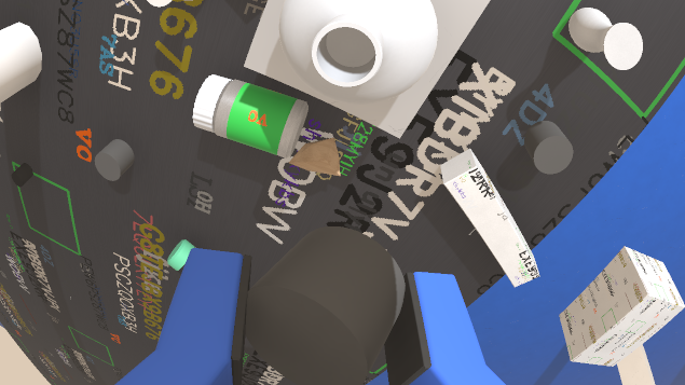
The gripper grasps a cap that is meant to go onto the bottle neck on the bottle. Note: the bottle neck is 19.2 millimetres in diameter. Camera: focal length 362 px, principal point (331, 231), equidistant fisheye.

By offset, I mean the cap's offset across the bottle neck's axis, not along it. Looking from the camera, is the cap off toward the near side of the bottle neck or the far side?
Far side
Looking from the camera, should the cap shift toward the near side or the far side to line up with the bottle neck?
Near side
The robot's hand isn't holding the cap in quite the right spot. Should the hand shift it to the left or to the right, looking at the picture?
It should shift it to the left.
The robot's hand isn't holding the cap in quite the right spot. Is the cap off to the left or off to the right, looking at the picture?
It's off to the right.
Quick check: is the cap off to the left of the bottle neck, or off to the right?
It's off to the right.
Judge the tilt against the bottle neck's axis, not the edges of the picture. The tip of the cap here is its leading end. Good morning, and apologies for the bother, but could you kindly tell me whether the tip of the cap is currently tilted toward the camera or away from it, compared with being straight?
Away
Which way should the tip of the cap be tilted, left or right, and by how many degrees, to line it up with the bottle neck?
Left, 19.6 degrees
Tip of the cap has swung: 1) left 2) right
2
